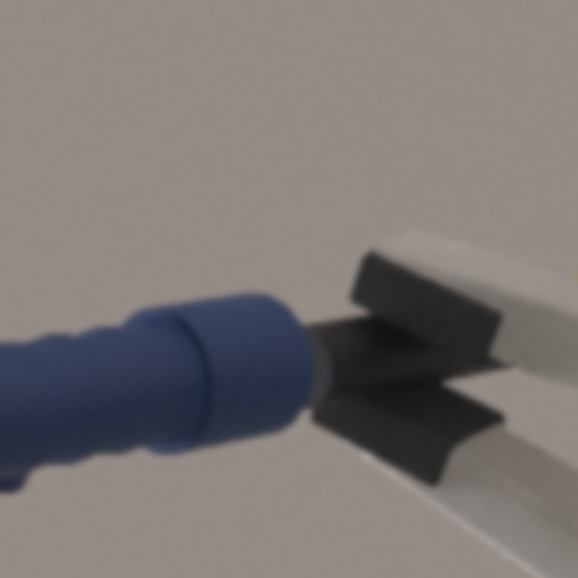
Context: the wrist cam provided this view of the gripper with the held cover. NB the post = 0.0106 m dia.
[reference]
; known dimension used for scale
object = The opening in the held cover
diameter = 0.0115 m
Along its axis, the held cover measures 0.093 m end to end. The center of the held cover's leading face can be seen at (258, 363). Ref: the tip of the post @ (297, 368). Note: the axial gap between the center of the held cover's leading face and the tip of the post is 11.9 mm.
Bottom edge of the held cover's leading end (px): (271, 434)
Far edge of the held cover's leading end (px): (208, 373)
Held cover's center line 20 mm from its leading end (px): (132, 386)
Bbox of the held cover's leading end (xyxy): [206, 291, 315, 434]
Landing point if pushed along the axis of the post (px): (328, 351)
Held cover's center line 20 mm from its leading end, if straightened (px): (132, 386)
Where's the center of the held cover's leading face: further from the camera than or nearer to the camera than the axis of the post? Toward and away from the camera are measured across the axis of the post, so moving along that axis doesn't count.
Nearer
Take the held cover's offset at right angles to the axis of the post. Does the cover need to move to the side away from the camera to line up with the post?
Yes
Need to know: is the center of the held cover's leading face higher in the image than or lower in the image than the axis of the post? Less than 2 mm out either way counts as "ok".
ok
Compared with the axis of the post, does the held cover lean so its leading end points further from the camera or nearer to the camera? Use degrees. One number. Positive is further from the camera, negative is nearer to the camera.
0
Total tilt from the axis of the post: 0°
